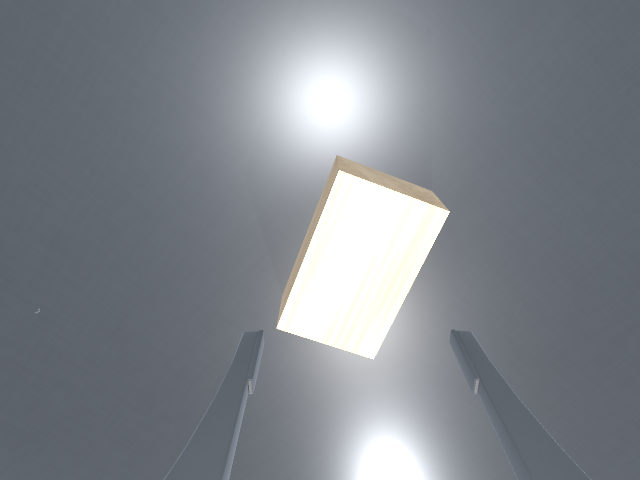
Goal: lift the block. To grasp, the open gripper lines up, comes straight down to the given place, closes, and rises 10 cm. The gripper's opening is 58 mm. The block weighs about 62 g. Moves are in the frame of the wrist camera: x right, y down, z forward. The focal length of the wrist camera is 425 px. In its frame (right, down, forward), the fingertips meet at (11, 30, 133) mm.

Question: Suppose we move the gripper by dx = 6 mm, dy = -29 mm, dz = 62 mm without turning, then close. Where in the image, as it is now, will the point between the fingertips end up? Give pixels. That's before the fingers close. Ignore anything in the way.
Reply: (358, 242)

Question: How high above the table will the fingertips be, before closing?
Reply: 8 mm

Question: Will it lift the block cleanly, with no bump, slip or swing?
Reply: Yes.

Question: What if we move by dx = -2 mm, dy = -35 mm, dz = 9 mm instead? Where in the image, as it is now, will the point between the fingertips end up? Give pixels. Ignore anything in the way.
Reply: (347, 224)

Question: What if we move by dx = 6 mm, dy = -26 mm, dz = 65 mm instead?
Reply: (358, 248)
